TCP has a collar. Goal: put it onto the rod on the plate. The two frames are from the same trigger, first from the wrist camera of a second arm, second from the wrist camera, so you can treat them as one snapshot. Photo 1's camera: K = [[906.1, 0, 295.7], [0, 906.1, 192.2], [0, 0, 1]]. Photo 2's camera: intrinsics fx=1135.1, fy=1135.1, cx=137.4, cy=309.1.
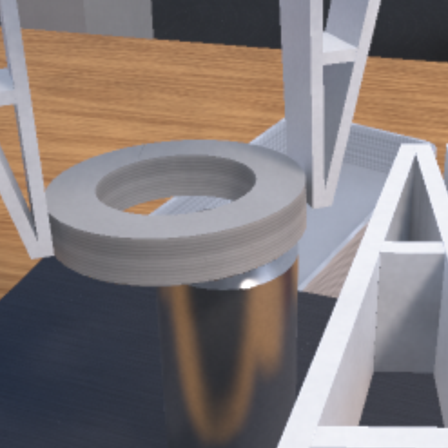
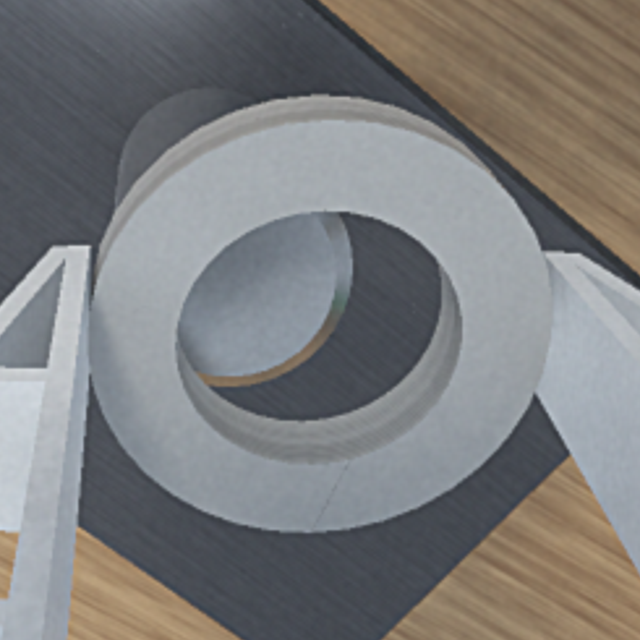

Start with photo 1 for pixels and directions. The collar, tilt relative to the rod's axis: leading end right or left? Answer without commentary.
Right
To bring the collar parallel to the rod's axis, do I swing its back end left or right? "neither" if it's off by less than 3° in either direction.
neither
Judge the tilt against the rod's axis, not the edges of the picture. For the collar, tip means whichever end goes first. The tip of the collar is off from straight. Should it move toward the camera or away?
away
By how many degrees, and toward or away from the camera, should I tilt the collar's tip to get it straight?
7 degrees, away from the camera.
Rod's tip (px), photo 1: (225, 238)
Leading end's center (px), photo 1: (180, 226)
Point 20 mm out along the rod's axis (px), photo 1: (223, 134)
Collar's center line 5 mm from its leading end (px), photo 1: (177, 199)
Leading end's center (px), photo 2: (307, 307)
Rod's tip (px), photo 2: (231, 279)
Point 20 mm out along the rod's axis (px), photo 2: (247, 349)
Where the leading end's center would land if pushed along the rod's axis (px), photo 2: (303, 298)
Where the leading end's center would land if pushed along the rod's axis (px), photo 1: (181, 240)
